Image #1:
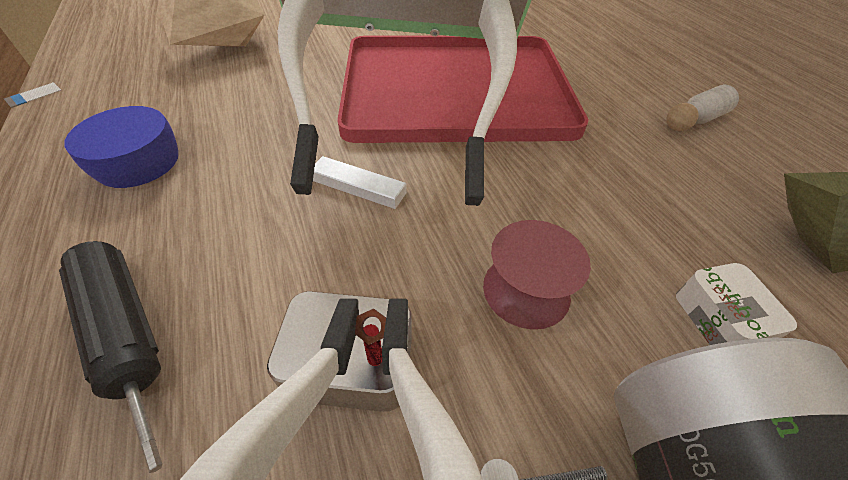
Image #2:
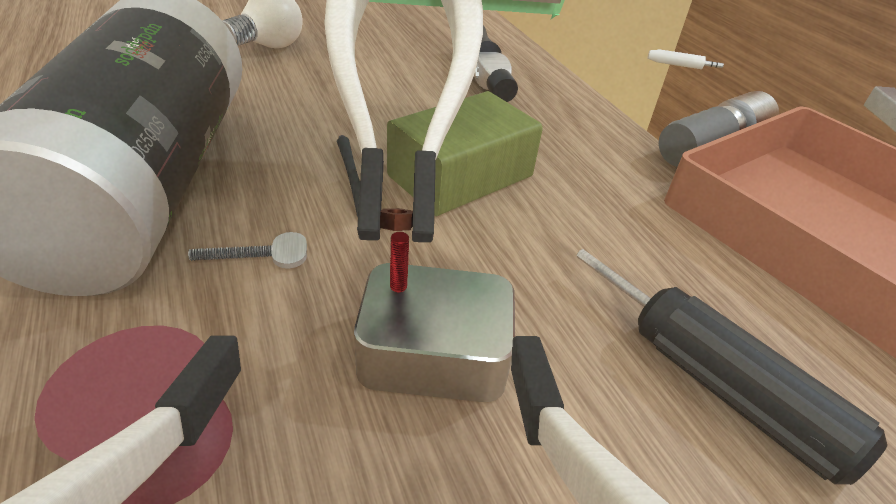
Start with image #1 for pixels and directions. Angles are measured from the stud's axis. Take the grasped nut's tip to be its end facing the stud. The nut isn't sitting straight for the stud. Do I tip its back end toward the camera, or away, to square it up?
Away
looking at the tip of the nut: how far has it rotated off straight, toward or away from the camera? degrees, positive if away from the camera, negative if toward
+26°
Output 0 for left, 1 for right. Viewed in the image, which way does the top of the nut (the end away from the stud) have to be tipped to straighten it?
1
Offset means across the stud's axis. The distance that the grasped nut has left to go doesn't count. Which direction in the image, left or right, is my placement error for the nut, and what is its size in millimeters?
Right, 1 mm
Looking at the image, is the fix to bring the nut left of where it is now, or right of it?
The fix is to bring it left.
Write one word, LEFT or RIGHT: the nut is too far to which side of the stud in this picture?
RIGHT
